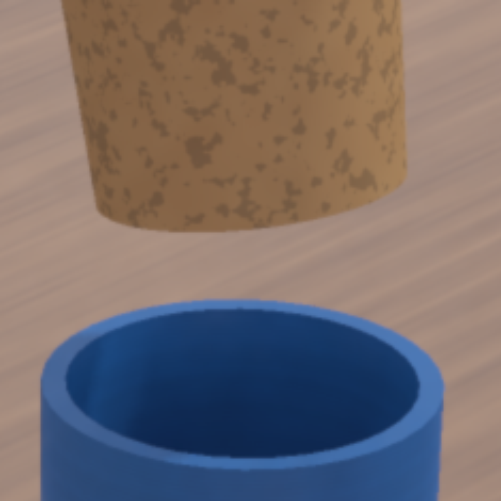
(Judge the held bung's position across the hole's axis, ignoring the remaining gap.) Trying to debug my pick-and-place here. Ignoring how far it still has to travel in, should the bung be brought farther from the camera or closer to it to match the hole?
Closer
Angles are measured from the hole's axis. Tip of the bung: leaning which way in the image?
Right
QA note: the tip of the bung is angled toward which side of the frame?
Right
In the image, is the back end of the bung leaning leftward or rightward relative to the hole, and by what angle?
Leftward, 7°
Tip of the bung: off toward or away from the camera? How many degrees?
Toward, 7°
